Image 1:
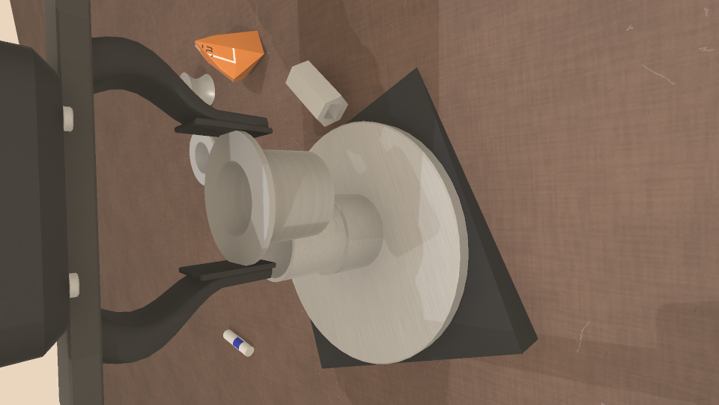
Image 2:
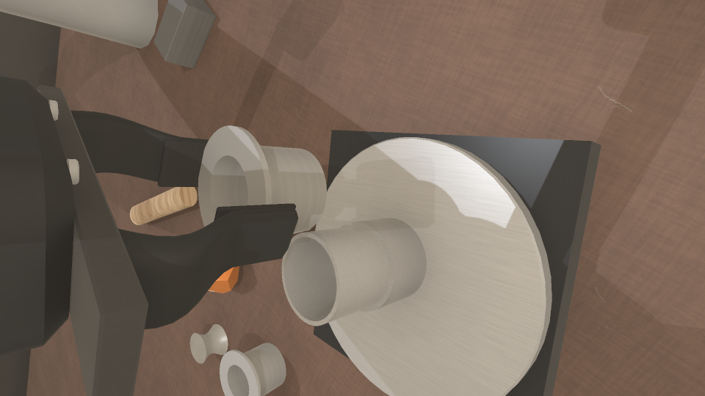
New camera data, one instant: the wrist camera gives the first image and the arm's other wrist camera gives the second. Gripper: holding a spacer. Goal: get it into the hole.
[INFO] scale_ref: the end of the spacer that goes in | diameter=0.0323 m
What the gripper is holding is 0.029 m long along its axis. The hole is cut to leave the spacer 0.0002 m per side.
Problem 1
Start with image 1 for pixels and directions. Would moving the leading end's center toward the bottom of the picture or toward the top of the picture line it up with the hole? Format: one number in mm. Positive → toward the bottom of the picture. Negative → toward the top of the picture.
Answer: 18.1

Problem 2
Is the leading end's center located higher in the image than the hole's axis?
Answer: Yes

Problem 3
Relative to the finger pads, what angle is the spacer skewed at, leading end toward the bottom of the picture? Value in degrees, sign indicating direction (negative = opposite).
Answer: -3

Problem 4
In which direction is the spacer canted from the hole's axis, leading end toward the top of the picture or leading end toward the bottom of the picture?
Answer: Up

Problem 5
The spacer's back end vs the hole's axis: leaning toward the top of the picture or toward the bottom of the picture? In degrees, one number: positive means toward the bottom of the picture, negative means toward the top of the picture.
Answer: 3

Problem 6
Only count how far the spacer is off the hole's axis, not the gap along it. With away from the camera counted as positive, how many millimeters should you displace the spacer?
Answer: 29.7 mm
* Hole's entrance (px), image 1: [270, 240]
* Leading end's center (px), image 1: [306, 193]
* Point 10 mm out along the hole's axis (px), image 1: [250, 243]
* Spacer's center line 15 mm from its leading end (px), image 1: [271, 196]
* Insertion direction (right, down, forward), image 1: [0.70, -0.03, 0.71]
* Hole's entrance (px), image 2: [308, 278]
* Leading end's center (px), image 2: [298, 190]
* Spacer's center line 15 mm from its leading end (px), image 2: [265, 191]
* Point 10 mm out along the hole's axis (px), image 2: [286, 283]
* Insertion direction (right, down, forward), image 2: [0.70, -0.03, 0.71]
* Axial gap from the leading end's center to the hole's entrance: 1.5 mm
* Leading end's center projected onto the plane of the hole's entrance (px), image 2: [301, 190]
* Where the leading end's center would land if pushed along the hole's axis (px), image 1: [309, 193]

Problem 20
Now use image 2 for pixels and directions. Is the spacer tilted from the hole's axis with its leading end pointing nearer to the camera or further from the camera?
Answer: Further

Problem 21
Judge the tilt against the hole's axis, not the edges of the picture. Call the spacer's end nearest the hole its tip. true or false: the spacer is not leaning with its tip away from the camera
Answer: false

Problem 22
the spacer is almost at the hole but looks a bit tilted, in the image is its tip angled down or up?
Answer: its tip is angled up.
